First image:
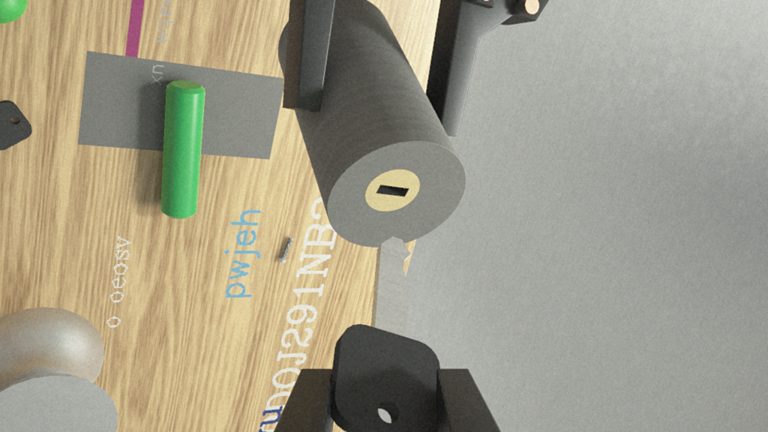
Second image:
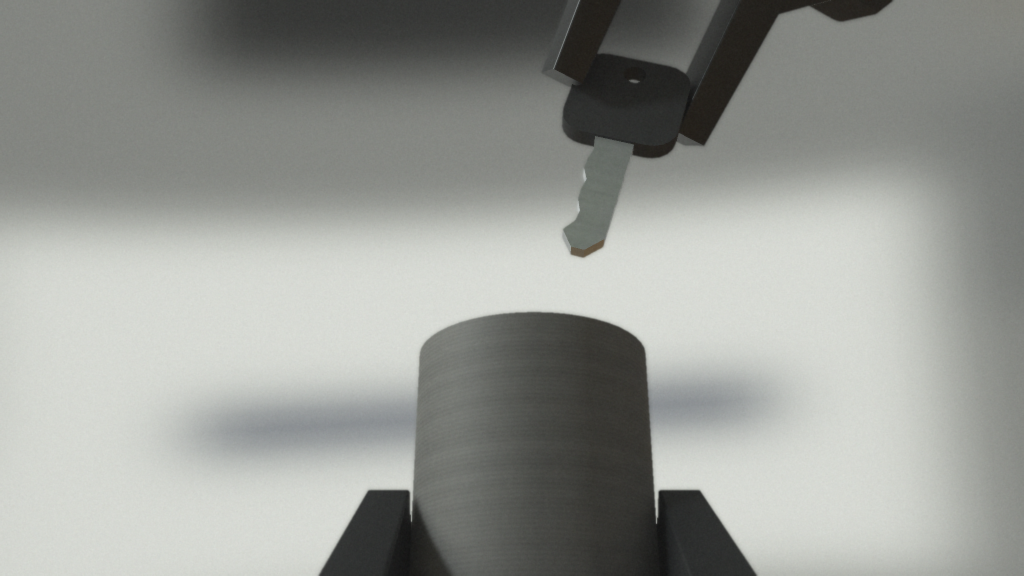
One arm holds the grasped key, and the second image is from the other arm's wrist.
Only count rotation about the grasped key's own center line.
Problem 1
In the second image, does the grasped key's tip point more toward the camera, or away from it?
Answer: Toward
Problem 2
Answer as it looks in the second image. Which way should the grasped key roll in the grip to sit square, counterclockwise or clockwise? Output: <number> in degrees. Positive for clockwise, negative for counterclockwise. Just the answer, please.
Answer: 24
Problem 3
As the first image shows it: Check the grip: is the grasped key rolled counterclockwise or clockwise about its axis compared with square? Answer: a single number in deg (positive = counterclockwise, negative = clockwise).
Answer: -24
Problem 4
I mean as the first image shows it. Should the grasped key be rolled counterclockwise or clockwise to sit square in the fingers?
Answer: Counterclockwise
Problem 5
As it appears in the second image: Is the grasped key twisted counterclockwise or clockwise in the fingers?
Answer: Counterclockwise
